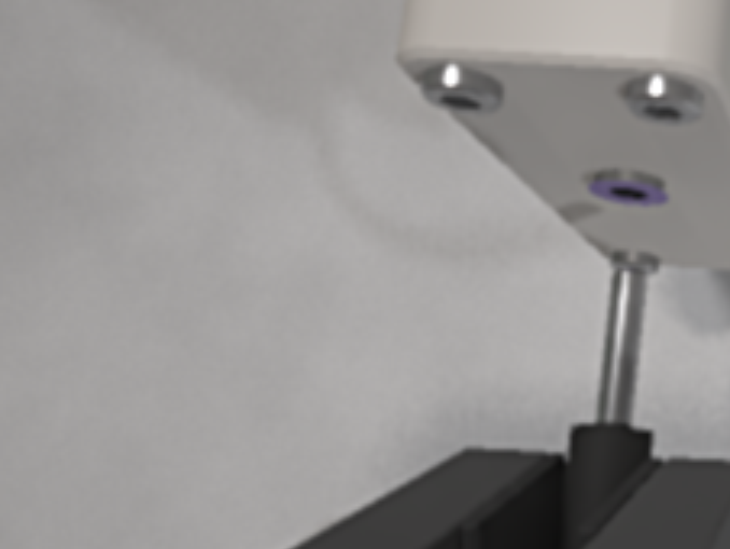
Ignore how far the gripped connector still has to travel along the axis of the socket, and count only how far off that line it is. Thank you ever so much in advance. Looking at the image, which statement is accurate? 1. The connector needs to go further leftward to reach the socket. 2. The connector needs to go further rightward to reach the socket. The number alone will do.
1
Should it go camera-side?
Yes.
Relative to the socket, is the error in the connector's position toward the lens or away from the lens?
Away from the lens
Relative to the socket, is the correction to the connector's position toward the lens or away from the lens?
Toward the lens
